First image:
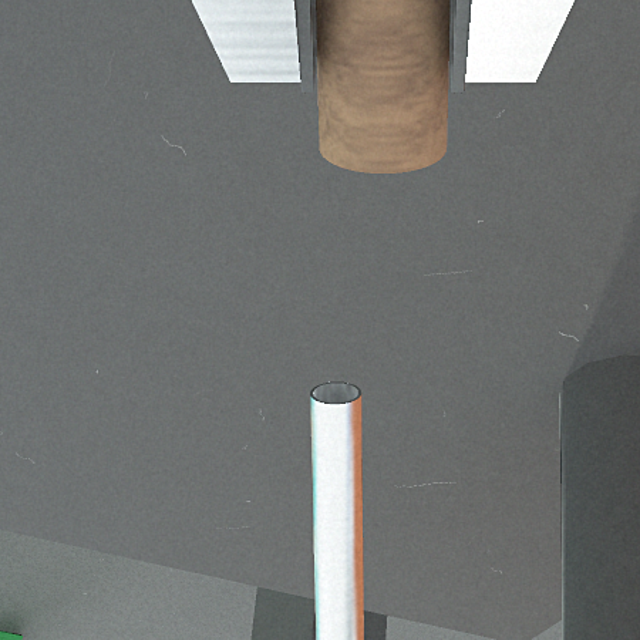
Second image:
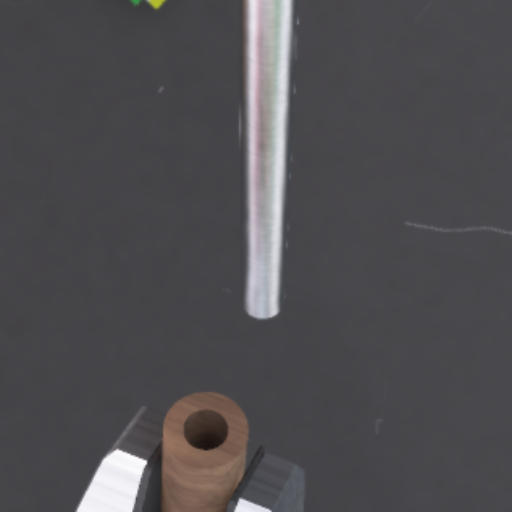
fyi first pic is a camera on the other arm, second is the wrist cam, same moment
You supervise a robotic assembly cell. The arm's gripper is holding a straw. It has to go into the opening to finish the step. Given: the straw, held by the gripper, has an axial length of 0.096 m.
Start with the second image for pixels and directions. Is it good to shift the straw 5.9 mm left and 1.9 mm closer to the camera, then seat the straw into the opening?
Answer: No. Tilt the straw's tail end 3 degrees right and 8 degrees farther from the camera, pivoting on its leading end. Then make that move, and push it straight in.
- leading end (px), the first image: [335, 392]
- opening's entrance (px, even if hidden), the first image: [383, 147]
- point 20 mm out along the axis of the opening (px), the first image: [383, 330]
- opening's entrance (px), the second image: [205, 429]
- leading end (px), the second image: [262, 298]
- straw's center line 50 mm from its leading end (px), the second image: [267, 64]
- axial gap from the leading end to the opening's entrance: 30.0 mm
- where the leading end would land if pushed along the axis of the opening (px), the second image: [249, 421]
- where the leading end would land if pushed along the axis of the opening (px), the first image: [330, 131]
